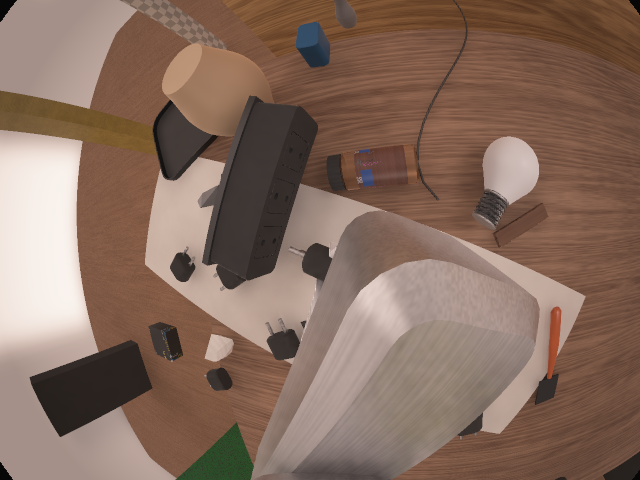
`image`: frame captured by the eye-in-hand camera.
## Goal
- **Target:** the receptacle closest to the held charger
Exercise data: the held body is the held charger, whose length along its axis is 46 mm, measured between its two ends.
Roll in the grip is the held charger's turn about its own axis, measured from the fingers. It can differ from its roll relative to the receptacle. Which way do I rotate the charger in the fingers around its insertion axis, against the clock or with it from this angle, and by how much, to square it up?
Against the clock, 18°

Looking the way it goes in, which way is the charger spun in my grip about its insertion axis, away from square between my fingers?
Clockwise

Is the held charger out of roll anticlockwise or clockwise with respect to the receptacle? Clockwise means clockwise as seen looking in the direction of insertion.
Clockwise

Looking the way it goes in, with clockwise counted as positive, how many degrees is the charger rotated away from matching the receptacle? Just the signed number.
+11

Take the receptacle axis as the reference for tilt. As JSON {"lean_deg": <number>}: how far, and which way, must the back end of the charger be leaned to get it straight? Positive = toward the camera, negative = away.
{"lean_deg": -7}

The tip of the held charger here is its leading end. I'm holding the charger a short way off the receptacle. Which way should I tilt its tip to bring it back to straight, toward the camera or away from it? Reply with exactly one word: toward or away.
toward

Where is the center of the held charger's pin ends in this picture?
(295, 250)

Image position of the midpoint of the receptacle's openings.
(268, 241)

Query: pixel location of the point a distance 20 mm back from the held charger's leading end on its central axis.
(315, 259)

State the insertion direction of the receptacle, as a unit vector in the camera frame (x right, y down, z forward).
[-0.90, -0.34, 0.28]

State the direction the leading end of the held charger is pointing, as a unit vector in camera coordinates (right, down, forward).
[-0.86, -0.34, 0.39]

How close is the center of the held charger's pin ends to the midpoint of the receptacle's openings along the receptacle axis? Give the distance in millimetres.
26 mm

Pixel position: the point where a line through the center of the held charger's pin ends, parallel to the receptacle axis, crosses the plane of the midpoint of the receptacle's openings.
(269, 239)
